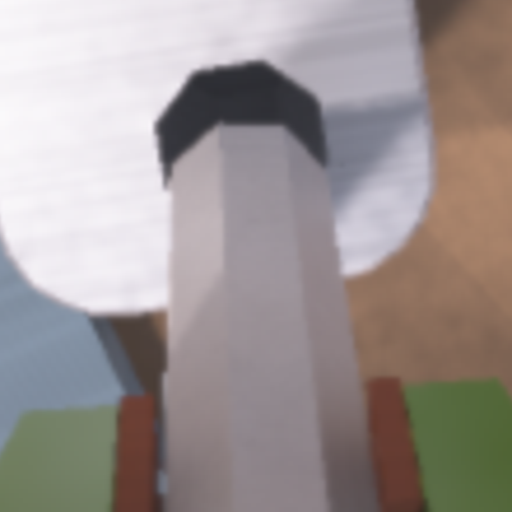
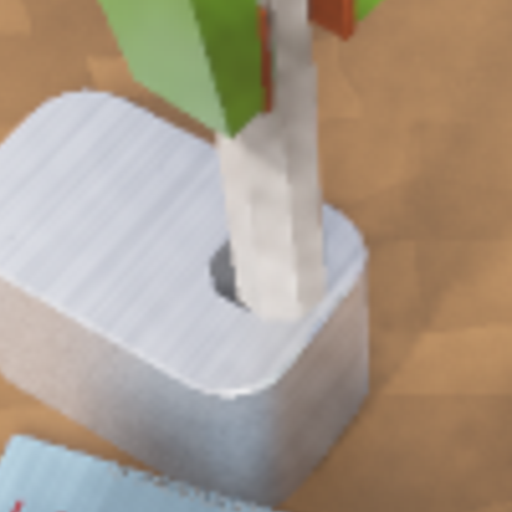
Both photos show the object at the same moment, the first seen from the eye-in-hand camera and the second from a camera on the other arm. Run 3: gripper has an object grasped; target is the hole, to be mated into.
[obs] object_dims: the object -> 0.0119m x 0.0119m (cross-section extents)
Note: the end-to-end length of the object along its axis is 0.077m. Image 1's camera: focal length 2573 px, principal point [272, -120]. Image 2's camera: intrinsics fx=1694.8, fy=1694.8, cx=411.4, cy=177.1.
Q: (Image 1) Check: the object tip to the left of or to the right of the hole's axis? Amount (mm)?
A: 0 mm

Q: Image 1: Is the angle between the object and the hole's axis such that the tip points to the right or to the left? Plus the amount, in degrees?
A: 0 degrees

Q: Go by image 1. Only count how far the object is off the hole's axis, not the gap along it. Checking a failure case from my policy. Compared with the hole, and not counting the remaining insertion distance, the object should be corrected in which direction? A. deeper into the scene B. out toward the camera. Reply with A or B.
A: B
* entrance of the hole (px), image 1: [241, 143]
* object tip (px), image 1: [247, 199]
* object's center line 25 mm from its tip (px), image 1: [256, 325]
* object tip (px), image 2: [282, 283]
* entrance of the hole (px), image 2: [257, 268]
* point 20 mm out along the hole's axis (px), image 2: [246, 180]
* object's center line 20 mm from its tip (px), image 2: [274, 195]
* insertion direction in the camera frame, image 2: [0.00, 0.61, 0.79]
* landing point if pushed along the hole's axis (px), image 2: [282, 283]
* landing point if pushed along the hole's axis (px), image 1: [247, 198]

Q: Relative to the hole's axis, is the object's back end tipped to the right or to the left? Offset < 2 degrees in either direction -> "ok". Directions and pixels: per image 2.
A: ok
